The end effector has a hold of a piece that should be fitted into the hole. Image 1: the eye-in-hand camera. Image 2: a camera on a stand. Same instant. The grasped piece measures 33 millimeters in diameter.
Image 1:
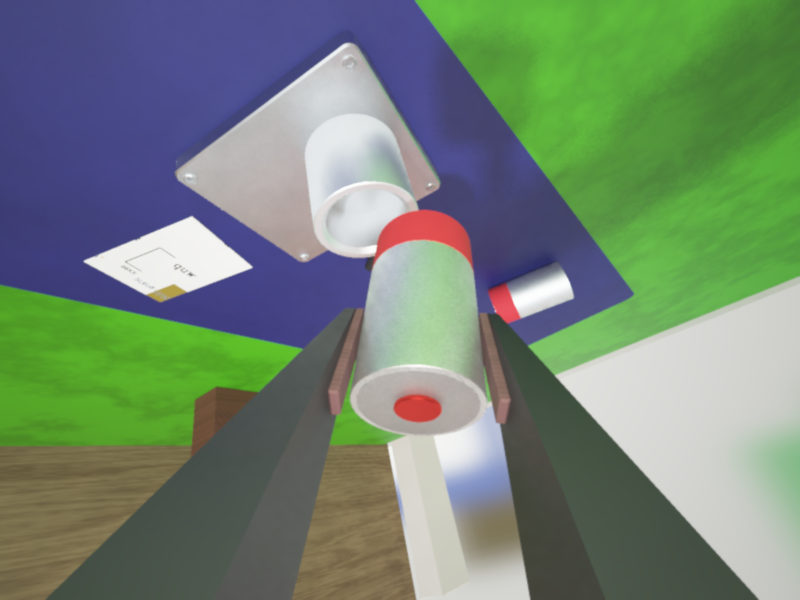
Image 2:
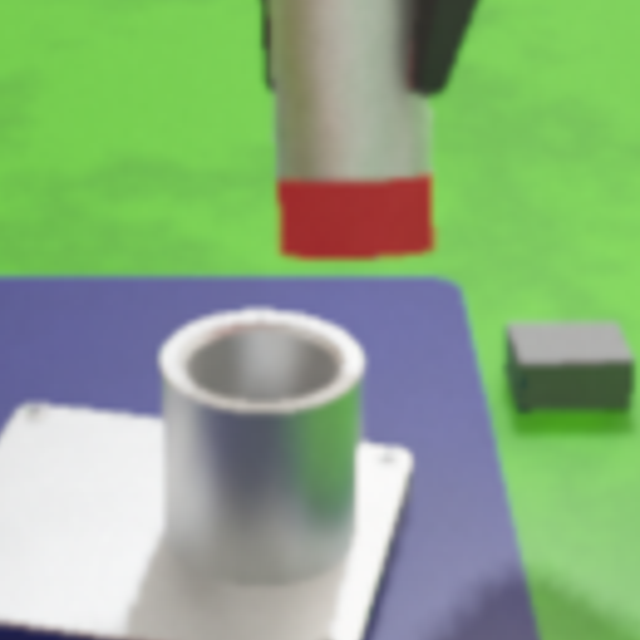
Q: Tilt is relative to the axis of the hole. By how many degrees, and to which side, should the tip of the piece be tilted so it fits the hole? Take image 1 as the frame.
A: 13° to the left

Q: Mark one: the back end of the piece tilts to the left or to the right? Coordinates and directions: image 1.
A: left

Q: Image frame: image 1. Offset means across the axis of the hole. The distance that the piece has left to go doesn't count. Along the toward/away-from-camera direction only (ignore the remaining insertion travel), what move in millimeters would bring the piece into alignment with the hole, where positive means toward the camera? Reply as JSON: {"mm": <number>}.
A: {"mm": -8.8}

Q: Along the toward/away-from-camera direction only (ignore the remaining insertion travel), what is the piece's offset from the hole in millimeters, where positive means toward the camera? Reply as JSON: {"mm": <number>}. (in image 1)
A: {"mm": 8.8}

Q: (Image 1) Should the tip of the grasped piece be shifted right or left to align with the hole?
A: left

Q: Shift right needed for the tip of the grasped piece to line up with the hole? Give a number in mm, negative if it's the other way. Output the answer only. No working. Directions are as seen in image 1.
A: -18.0

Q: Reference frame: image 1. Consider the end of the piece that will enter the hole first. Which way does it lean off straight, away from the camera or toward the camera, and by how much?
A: Away from the camera, 16°

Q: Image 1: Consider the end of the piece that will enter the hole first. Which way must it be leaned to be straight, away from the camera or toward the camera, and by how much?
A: Toward the camera, 16°

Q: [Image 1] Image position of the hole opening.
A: (367, 224)

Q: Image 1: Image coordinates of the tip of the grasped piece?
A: (423, 250)

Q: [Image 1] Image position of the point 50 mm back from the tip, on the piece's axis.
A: (419, 368)

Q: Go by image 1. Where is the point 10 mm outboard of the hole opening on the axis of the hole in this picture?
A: (371, 243)

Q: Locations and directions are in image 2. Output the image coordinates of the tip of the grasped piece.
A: (357, 253)

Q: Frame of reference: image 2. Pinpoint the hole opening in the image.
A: (261, 359)

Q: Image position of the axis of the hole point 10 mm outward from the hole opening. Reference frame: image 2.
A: (262, 317)

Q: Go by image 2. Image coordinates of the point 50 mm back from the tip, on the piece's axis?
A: (347, 16)

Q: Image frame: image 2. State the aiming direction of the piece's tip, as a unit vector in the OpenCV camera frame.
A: [0.04, 1.00, -0.04]

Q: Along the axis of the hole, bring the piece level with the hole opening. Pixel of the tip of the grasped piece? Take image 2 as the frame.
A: (354, 365)

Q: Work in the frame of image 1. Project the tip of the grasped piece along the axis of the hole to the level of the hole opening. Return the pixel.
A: (407, 197)

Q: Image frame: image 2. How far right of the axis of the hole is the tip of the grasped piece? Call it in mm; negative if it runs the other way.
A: 20.0

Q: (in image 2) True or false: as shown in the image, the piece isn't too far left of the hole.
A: True
